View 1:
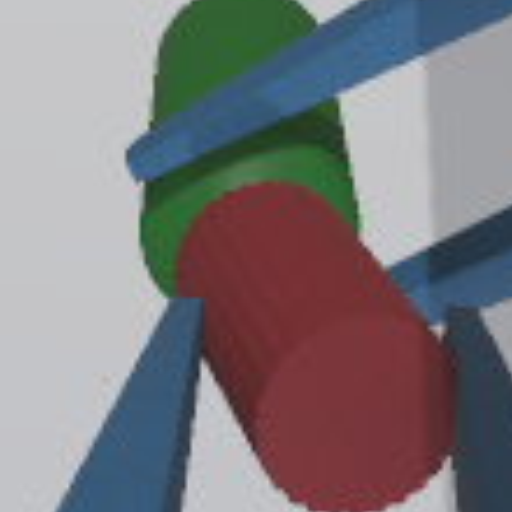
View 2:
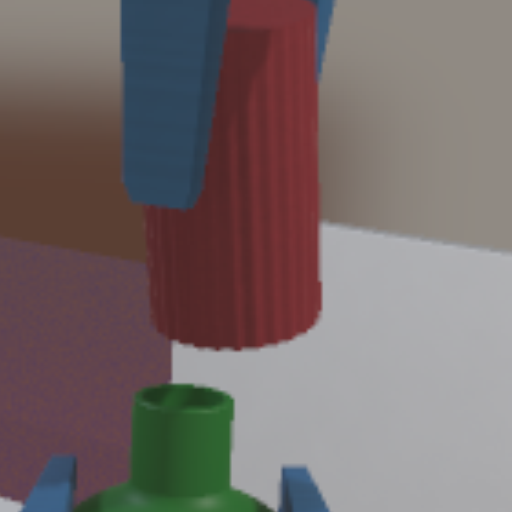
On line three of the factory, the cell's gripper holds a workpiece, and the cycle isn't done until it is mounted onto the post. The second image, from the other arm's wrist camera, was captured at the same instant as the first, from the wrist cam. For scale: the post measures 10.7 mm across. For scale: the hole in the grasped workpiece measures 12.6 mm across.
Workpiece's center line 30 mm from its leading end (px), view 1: [356, 409]
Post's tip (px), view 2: [183, 396]
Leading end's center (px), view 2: [235, 313]
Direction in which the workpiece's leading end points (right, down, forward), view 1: [-0.28, -0.26, 0.92]
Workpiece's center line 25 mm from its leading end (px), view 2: [226, 76]
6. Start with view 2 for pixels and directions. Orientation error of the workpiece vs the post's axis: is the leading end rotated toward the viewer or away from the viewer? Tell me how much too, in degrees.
Away, 12°
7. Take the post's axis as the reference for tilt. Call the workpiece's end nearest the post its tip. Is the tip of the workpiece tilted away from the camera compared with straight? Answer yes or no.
yes
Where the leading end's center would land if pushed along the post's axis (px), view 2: [230, 407]
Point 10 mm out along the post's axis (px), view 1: [254, 326]
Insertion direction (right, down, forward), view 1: [-0.06, -0.26, 0.96]
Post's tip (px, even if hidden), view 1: [252, 284]
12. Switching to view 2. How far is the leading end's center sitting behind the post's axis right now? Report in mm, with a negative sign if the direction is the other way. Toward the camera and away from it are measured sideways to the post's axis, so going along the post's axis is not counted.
-3.0
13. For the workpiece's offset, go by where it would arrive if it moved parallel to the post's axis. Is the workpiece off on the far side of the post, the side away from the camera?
No
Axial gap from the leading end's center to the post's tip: 9.9 mm
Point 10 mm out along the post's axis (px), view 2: [188, 304]
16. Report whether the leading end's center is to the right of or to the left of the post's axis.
Right
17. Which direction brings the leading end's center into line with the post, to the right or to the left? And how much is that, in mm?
Left, 4.9 mm
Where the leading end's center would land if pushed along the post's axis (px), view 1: [261, 230]
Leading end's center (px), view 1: [263, 268]
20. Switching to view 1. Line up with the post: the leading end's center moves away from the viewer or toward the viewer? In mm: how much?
Away, 5.7 mm
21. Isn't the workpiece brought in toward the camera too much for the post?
Yes
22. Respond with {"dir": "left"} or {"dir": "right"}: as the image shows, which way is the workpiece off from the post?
{"dir": "right"}
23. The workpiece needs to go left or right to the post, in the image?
Left
